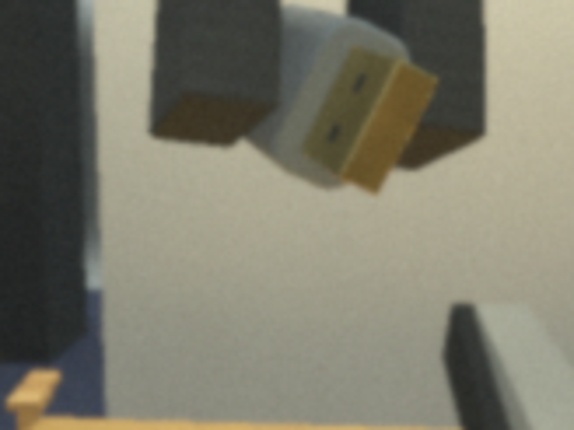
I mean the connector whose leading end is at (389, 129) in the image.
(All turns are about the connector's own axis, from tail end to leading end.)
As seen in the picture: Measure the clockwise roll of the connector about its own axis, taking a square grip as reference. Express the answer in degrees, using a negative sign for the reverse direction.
17.1
